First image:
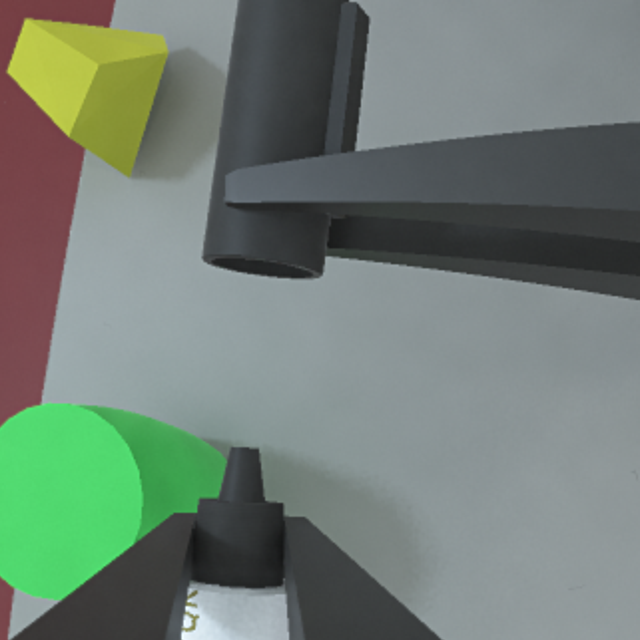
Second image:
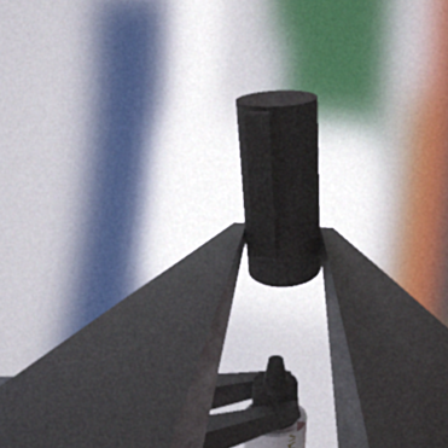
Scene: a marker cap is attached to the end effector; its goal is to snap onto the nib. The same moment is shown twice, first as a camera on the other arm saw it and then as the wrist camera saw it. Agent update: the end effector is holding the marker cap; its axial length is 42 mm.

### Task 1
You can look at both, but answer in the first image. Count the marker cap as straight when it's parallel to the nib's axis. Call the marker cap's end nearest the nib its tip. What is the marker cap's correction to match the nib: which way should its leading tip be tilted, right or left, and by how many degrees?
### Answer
Right, 4 degrees
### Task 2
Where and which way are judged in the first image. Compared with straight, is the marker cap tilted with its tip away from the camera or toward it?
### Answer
It's tilted with its tip away from the camera.
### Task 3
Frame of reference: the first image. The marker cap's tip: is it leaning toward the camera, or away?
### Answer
away
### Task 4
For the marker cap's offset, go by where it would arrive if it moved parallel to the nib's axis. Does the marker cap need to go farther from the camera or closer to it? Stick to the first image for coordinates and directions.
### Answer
Closer to the camera, by 1.6 mm.
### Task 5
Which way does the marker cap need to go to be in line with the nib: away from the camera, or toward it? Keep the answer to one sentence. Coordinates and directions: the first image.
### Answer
It needs to go toward the camera.
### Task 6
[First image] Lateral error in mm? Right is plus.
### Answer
1.0 mm
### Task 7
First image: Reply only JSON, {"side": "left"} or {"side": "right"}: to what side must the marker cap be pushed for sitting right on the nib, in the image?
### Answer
{"side": "left"}
